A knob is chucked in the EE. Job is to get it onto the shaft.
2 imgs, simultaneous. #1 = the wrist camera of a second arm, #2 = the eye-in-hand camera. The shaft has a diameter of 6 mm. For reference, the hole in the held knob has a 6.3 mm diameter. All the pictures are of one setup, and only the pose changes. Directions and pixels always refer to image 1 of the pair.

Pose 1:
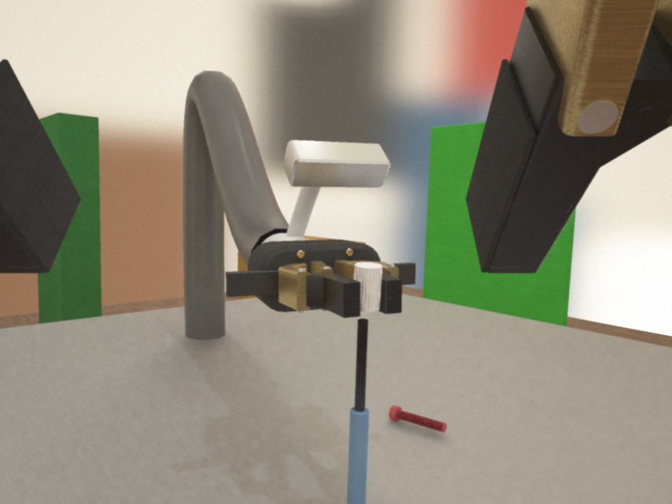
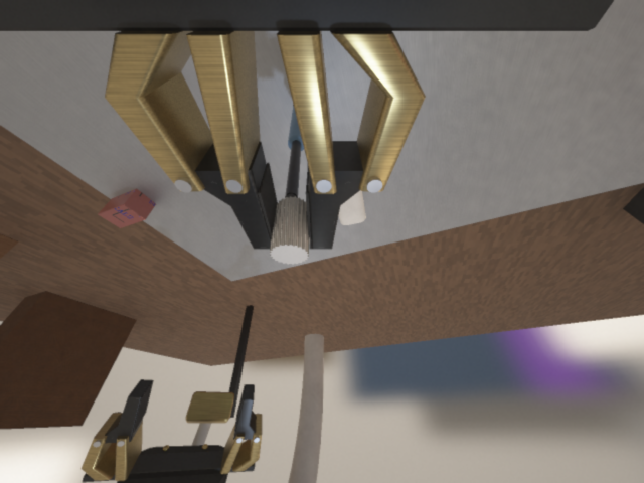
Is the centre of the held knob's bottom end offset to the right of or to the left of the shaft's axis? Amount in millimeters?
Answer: 1 mm right
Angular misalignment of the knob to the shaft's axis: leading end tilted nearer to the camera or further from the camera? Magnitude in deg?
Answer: 5.5 deg further
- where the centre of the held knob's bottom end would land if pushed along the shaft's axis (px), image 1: (365, 319)
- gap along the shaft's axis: 7 mm

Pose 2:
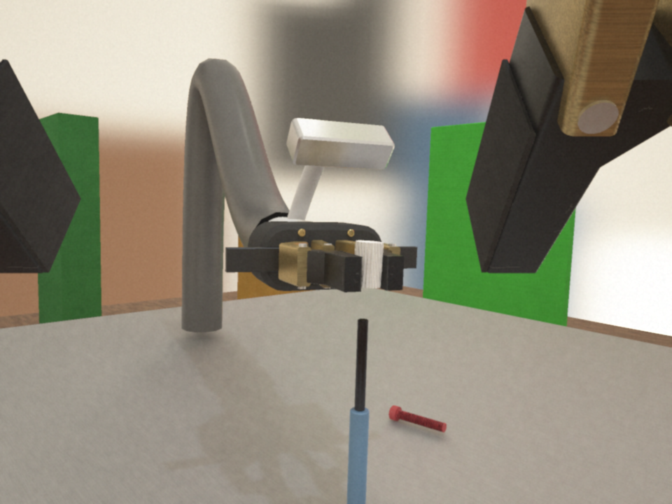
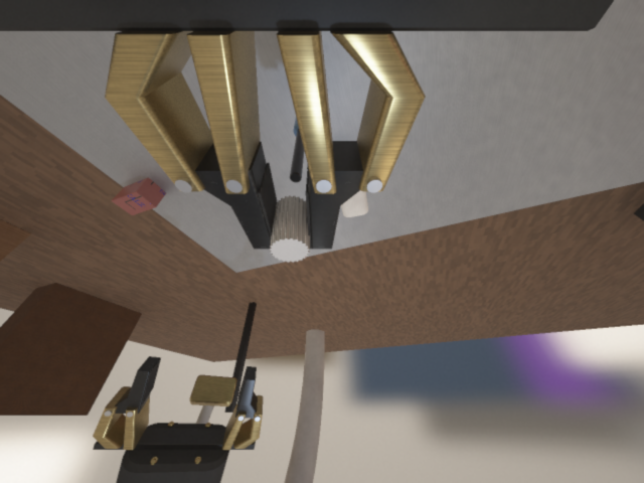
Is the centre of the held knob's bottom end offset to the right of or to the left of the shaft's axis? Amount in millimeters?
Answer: 1 mm right
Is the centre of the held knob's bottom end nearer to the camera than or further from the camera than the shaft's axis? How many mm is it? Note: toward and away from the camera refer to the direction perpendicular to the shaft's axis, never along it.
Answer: 3 mm nearer
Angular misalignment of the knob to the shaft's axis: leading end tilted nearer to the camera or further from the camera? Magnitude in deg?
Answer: 0.9 deg nearer
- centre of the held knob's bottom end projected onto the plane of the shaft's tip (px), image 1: (365, 320)
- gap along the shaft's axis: 19 mm

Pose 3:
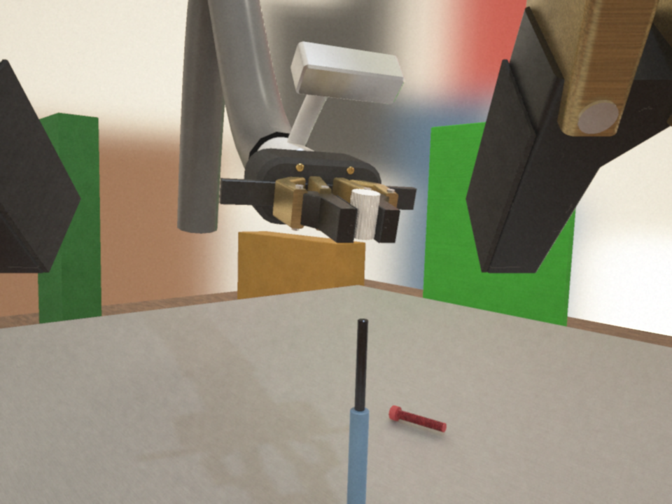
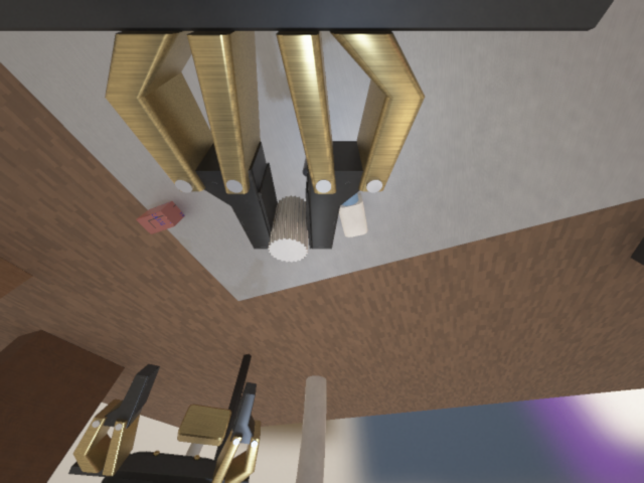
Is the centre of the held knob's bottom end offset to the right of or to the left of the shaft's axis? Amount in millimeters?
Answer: 3 mm left
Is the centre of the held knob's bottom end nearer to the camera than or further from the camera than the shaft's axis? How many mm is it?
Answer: 1 mm nearer
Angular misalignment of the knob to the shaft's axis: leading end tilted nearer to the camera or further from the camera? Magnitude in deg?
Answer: 11.7 deg further
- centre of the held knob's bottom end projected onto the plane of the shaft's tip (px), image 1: (357, 319)
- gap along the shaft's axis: 46 mm
